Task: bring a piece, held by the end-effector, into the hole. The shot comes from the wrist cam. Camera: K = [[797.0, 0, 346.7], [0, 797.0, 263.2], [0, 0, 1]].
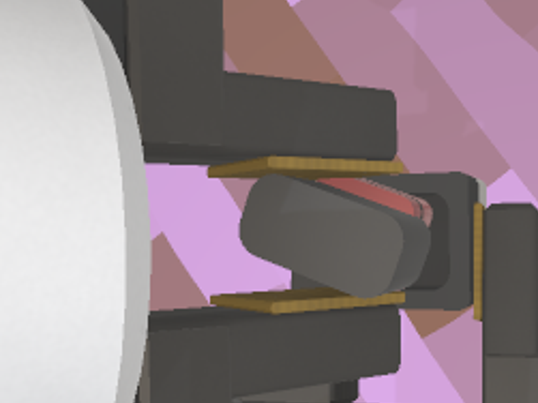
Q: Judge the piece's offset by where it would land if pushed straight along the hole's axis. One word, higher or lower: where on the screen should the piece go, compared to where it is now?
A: lower
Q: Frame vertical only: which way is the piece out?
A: Toward the top
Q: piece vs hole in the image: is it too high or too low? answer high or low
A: high
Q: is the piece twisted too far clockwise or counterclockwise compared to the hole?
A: clockwise
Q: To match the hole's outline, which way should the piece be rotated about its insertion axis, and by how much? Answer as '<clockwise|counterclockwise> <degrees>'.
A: counterclockwise 21
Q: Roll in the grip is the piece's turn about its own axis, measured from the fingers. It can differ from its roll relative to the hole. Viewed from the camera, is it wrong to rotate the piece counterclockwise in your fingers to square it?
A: No
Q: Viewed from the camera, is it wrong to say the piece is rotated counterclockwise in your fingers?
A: Yes
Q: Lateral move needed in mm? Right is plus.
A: 0.7 mm
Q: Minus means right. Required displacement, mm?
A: -0.7 mm
